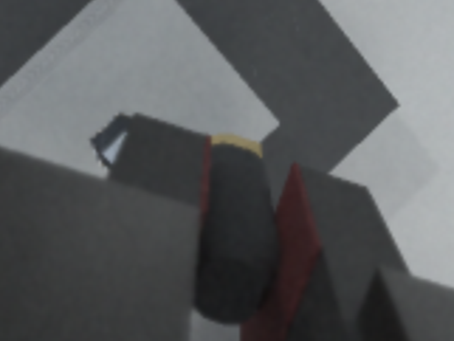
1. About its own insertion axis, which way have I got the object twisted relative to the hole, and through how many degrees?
Counterclockwise, through 31.0 degrees.
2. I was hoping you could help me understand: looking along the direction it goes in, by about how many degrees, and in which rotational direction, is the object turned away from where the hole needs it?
31.0° counterclockwise
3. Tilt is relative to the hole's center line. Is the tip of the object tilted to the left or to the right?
The tip is tilted to the right.
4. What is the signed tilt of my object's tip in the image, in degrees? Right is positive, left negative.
15.9°
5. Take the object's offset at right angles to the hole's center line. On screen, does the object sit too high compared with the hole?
No
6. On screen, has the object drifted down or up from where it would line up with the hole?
Down
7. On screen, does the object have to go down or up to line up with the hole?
Up
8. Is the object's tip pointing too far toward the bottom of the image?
No
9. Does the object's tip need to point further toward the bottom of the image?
Yes
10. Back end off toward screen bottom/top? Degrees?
Toward screen bottom, 3.7°
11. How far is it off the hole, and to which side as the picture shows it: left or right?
13.7 mm to the right
